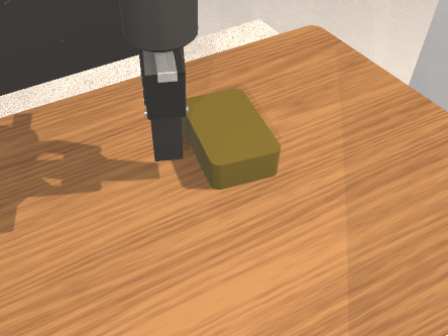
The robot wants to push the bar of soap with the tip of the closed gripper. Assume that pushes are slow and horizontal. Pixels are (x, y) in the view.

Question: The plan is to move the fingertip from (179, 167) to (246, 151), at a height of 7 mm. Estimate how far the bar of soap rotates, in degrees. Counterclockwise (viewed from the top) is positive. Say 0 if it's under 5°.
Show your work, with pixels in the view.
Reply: In the view, it goes mostly right.
The center of mass is at (227, 136). Projected to the push's height, it's at (227, 141).
The push's line passes below the center of mass.
Pushing right, below the center of mass, turns it counterclockwise.
Answer: 37
